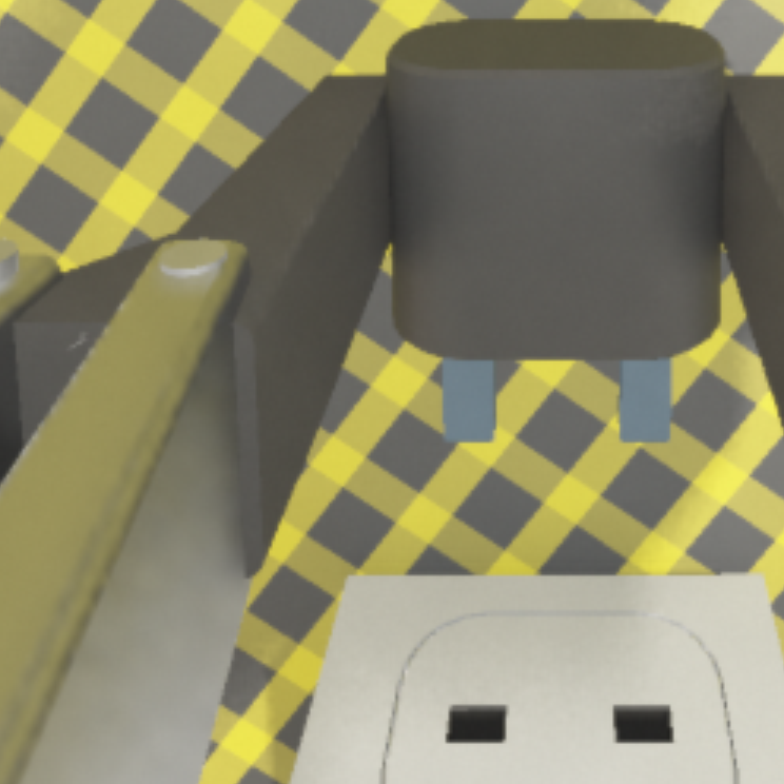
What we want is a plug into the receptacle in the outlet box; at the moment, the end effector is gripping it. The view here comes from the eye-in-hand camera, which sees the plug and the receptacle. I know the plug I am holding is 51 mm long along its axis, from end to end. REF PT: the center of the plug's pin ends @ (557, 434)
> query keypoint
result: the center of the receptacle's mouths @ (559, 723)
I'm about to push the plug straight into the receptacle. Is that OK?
Yes. It's lined up and straight, so guide it straight in.
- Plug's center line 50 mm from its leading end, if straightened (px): (554, 50)
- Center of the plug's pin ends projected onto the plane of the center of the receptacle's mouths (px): (559, 723)
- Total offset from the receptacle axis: 0.1 mm
